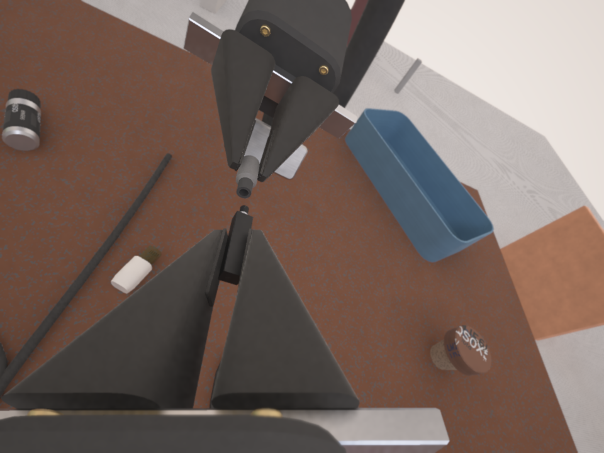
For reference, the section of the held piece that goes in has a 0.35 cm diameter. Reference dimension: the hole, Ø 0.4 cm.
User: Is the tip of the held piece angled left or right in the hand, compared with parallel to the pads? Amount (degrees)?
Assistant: 0 deg

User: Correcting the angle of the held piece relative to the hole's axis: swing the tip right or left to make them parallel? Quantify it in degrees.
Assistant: 0 deg

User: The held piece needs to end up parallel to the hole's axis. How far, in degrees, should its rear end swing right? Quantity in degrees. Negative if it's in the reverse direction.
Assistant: 0

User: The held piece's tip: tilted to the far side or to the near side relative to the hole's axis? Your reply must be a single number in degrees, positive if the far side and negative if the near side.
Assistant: 0

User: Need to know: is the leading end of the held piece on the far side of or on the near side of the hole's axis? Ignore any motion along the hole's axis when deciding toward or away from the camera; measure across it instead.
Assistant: Near side
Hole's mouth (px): (243, 192)
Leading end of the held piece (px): (244, 208)
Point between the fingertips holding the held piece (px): (239, 235)
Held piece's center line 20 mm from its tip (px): (236, 246)
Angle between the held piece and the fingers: 3 deg
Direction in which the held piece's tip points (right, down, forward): [0.00, -0.72, 0.70]

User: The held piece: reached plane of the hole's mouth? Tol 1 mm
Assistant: No
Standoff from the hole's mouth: 12.4 mm
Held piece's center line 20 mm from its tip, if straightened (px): (236, 246)
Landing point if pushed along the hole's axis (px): (248, 189)
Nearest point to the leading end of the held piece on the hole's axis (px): (239, 212)
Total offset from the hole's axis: 3.0 mm
